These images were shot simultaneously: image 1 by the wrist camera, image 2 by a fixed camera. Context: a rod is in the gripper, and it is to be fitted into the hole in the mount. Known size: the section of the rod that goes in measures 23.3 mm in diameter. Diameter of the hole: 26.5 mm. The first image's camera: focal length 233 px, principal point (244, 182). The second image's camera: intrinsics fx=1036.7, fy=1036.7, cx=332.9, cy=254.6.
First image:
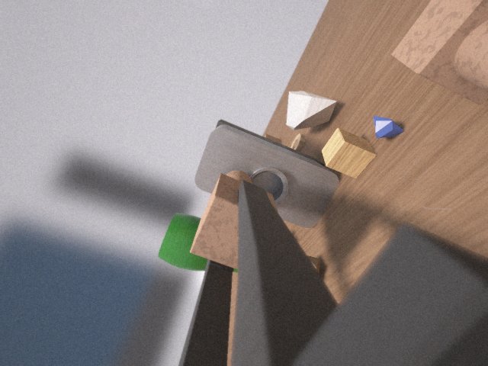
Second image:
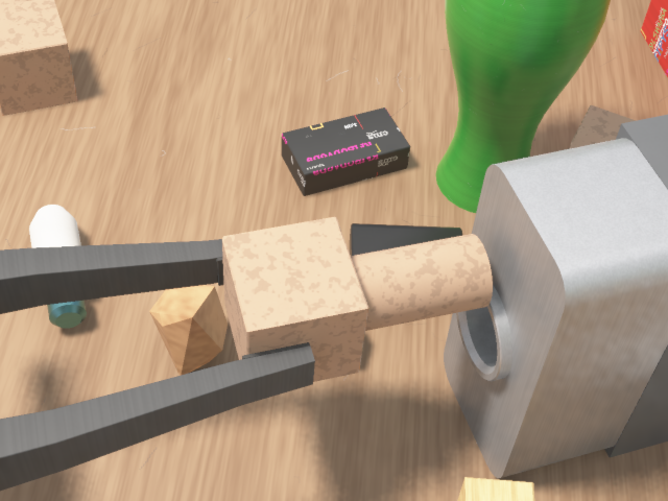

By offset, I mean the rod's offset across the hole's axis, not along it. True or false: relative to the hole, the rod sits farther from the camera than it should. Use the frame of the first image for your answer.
False

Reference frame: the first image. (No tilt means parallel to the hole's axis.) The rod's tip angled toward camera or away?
toward

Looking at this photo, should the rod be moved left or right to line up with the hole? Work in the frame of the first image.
It should be moved right.

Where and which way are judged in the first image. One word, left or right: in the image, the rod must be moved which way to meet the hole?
right

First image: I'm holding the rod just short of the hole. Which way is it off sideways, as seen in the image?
Left.
